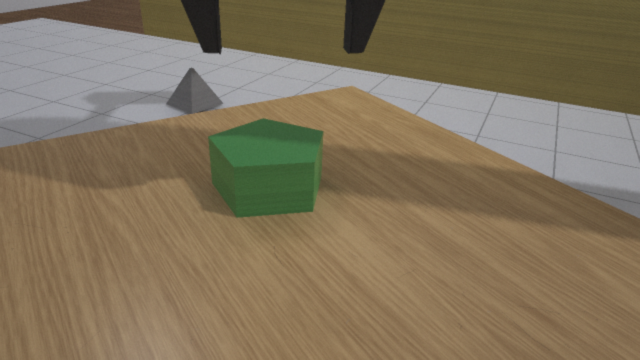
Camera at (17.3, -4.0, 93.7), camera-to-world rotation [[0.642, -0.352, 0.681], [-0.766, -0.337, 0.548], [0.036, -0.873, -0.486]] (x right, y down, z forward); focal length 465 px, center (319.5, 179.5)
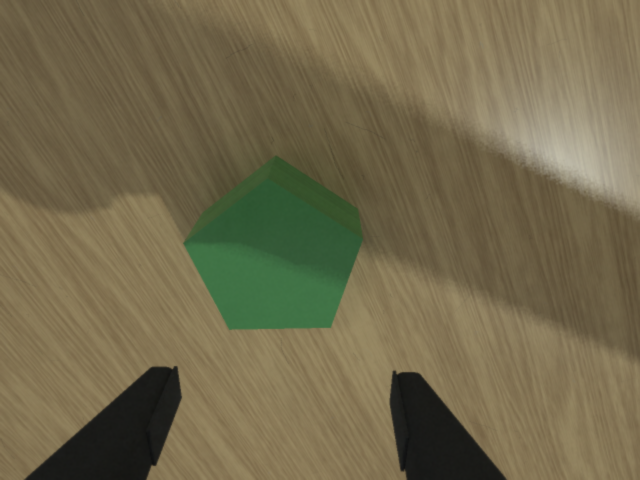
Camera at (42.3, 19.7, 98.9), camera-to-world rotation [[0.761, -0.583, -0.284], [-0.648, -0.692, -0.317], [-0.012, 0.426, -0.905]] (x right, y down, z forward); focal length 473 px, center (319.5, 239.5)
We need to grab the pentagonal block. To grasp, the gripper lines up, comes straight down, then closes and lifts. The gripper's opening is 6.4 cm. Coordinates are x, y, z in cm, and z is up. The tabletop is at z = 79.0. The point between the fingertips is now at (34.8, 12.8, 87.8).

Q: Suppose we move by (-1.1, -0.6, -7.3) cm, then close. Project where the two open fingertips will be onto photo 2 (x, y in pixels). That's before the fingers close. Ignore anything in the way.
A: (218, 290) and (359, 293)

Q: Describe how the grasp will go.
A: It's held firmly, and lifts cleanly.
